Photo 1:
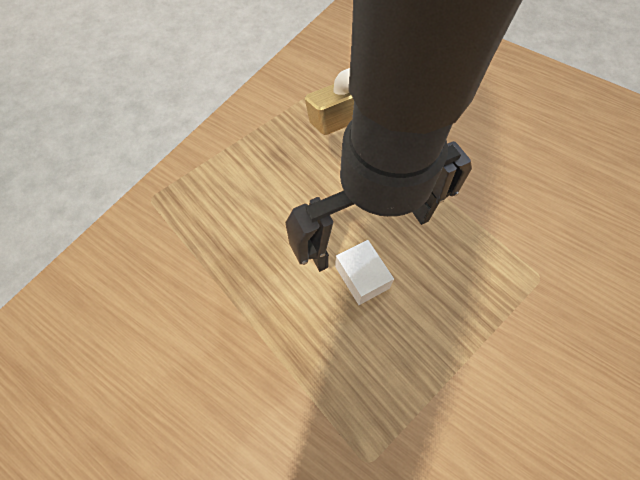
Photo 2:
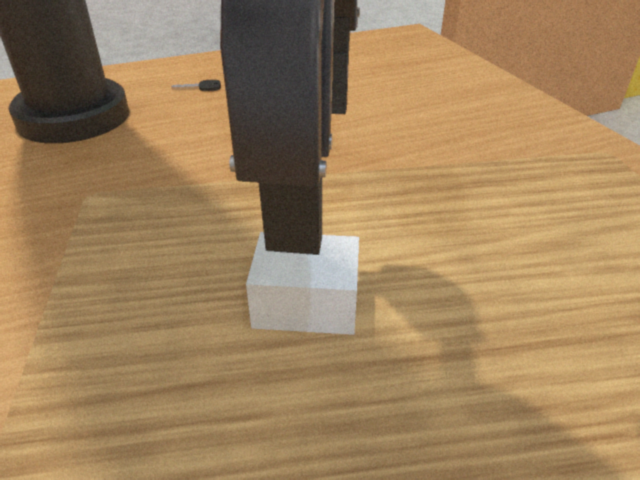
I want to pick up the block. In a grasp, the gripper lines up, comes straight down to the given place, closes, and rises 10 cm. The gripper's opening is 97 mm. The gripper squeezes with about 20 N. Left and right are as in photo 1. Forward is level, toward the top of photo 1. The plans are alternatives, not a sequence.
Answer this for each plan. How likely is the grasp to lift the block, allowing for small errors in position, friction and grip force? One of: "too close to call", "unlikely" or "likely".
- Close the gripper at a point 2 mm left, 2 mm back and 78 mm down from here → likely
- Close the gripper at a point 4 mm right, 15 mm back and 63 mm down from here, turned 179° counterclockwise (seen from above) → likely
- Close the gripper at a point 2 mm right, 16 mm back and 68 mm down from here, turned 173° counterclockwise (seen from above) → likely
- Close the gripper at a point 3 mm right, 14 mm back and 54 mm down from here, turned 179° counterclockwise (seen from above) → too close to call
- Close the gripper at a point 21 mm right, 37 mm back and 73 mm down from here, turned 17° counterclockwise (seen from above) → unlikely
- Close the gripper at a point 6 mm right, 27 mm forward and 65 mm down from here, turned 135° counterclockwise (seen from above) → unlikely
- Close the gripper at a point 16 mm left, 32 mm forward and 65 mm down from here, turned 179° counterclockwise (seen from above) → unlikely
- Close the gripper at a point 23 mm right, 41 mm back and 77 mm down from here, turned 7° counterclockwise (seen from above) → unlikely
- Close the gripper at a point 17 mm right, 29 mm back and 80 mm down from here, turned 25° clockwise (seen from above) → unlikely
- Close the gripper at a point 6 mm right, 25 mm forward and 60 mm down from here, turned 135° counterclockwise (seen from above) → unlikely
